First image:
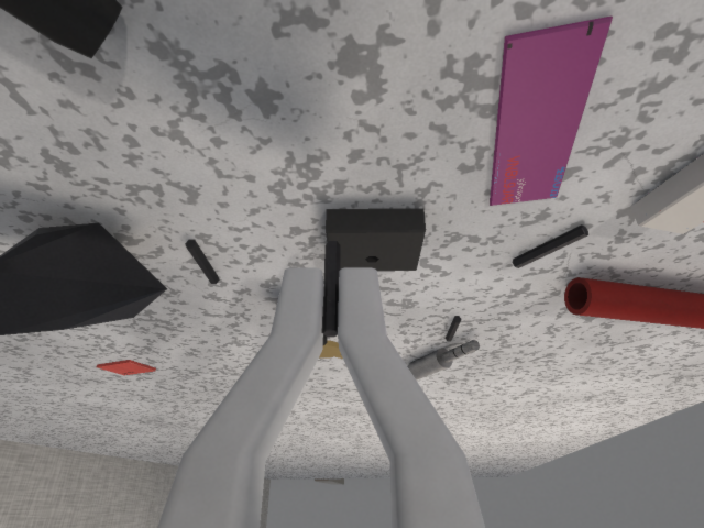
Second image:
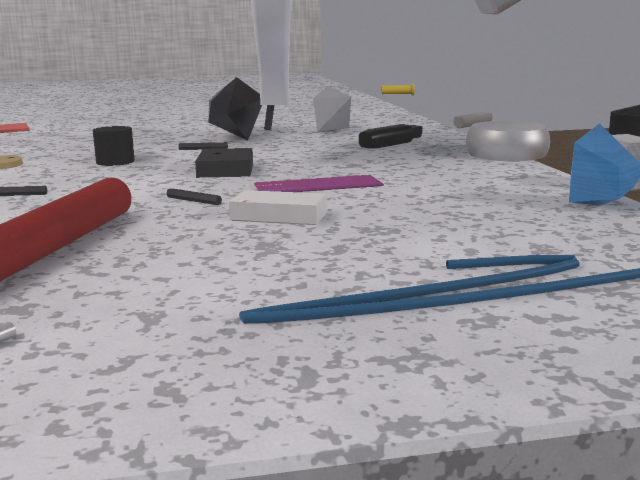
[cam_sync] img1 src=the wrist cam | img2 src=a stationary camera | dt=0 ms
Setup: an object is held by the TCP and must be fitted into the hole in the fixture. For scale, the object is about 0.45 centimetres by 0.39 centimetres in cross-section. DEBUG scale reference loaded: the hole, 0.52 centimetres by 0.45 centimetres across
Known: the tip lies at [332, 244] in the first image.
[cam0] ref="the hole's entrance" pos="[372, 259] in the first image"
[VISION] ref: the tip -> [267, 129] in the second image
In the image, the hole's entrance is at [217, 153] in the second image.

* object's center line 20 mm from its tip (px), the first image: [331, 300]
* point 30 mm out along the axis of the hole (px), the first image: [373, 338]
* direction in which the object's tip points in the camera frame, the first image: [-0.02, -0.77, 0.63]
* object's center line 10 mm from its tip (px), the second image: [270, 111]
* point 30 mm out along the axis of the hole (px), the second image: [213, 96]
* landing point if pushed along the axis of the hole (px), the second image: [268, 148]
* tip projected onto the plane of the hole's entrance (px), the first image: [333, 216]
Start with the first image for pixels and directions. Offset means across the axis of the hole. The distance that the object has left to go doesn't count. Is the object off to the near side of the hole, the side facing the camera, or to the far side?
near
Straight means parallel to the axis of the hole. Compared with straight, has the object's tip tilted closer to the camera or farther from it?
Farther from the camera.
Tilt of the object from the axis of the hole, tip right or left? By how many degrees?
1° left
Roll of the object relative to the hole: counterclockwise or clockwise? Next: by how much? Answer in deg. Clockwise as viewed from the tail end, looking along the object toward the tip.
Hard to tell from this view: probably between 21° clockwise and 7° counterclockwise. A closer look or another angle would help.
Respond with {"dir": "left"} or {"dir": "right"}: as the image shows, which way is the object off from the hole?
{"dir": "left"}
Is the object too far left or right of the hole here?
left
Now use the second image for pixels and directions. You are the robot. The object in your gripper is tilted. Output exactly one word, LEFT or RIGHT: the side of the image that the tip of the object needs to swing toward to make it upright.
RIGHT
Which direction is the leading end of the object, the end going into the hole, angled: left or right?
left
